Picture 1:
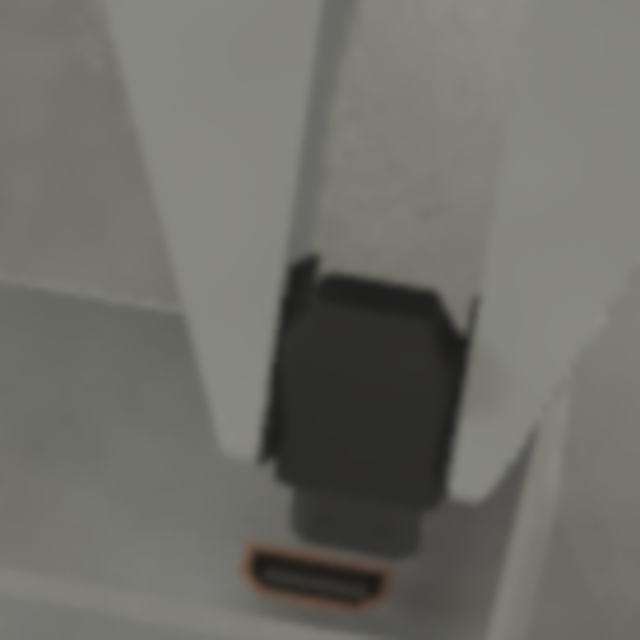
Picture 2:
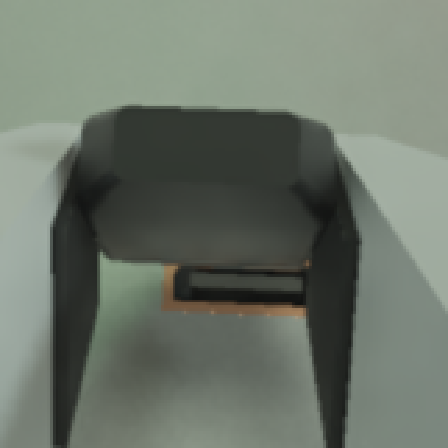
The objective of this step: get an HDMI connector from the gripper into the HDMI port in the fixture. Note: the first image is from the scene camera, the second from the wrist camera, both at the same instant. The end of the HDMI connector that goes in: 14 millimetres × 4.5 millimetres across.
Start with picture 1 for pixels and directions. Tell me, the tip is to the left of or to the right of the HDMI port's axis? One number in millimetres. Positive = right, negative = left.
4.1
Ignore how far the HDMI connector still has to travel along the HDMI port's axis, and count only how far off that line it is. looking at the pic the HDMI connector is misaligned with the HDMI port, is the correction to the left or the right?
to the left
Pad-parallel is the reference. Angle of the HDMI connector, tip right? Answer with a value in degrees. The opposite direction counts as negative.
-0.4
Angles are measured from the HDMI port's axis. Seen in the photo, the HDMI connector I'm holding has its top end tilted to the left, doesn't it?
No
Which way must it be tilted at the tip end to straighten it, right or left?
right
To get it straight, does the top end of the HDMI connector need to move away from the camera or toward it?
Toward
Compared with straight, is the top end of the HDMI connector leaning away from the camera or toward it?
Away
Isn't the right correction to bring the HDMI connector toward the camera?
No
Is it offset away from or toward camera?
Toward
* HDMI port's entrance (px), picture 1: (314, 579)
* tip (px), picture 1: (354, 540)
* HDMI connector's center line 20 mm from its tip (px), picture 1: (368, 399)
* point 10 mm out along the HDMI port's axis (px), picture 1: (316, 522)
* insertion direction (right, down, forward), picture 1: [0.04, 0.58, 0.81]
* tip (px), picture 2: (205, 243)
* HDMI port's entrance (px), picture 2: (246, 279)
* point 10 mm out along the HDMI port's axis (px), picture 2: (251, 246)
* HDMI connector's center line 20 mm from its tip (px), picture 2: (205, 195)
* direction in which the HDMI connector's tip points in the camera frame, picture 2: [0.05, 0.33, 0.94]
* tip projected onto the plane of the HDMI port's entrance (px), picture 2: (204, 273)
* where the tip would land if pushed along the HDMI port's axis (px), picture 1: (352, 590)
